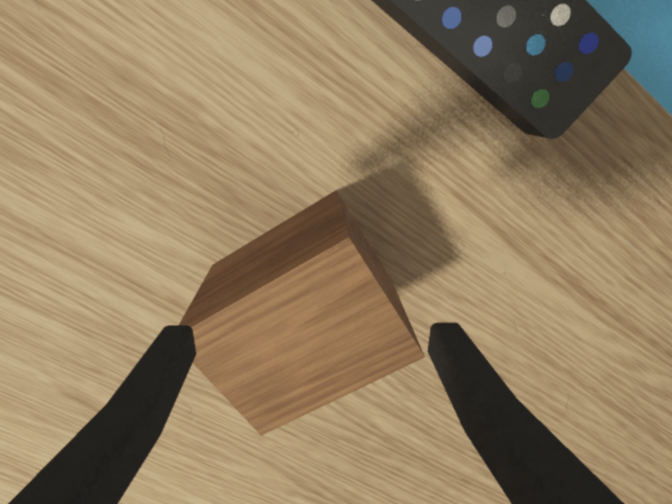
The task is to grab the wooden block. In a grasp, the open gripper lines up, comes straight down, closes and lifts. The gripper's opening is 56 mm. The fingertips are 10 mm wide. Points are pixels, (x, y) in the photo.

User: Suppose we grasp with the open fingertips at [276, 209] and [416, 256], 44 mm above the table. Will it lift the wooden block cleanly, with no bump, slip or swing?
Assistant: No
